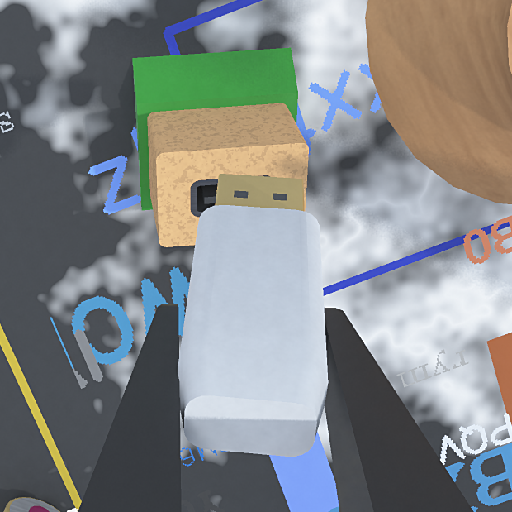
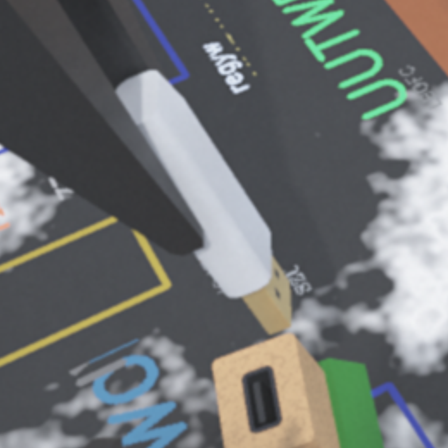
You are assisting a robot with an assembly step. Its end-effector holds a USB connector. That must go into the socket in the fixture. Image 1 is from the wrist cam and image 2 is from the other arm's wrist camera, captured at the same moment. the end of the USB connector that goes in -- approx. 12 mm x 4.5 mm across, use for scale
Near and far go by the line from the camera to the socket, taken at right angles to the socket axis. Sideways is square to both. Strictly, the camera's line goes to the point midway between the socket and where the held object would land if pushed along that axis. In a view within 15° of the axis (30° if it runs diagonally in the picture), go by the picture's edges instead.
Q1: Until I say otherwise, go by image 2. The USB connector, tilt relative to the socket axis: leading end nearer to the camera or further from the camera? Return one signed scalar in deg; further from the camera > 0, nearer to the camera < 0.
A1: -11.4
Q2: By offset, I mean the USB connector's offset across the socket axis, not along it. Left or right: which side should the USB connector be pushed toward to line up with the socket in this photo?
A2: left
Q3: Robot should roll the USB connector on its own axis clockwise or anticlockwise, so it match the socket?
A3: anticlockwise
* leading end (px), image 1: [259, 189]
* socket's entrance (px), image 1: [232, 196]
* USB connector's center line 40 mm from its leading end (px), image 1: [251, 373]
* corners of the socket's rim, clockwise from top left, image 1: [196, 185], [268, 180], [267, 206], [196, 211]
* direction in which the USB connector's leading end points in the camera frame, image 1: [0.12, -0.56, 0.82]
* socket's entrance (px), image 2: [261, 399]
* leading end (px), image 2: [279, 308]
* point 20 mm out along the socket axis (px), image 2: [217, 354]
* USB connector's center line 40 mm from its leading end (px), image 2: [164, 141]
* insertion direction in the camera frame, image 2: [0.26, 0.43, 0.86]
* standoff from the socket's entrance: 26.1 mm
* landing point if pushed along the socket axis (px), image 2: [331, 371]
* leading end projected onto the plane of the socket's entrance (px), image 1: [230, 114]
